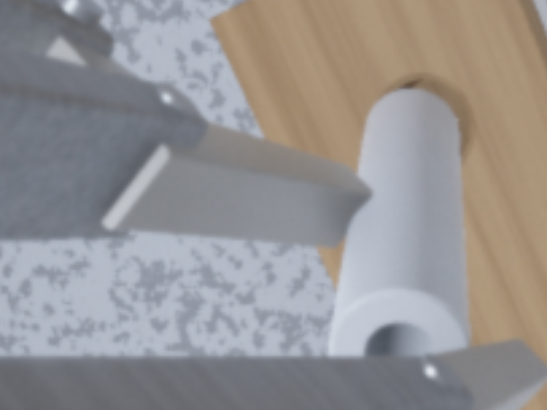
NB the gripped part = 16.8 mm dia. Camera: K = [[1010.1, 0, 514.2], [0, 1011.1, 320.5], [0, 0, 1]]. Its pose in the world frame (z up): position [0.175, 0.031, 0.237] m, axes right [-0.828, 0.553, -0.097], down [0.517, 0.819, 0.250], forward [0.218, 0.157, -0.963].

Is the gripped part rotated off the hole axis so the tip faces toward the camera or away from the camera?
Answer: Away
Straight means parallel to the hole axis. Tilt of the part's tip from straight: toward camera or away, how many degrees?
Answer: Away, 9°
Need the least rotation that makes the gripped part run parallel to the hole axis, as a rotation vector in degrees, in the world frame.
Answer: [20, 4, -2]
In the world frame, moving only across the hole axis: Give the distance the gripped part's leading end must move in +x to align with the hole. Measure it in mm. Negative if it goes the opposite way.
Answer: 0.1
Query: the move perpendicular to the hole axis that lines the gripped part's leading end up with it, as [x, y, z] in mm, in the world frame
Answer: [0.1, -0.3, 0.0]
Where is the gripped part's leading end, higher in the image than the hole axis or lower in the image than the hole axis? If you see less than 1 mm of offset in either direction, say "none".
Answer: none
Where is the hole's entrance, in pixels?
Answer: [423, 127]
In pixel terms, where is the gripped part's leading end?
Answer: [412, 133]
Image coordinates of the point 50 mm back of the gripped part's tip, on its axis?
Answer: [405, 261]
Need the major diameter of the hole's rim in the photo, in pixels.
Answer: 95 px
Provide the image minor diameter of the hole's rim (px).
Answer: 88 px
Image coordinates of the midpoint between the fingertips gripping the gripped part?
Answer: [423, 292]
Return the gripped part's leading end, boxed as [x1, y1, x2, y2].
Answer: [365, 88, 458, 177]
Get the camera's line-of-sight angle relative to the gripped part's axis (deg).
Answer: 20°
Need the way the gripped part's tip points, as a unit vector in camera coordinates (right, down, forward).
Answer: [-0.07, -0.51, 0.86]
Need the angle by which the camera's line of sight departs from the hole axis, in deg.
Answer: 17°
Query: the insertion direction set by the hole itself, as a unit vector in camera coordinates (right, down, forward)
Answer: [0.18, -0.28, 0.94]
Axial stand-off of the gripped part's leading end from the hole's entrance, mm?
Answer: 8.7 mm
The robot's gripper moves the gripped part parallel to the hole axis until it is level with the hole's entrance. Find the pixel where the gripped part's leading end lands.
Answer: [425, 128]
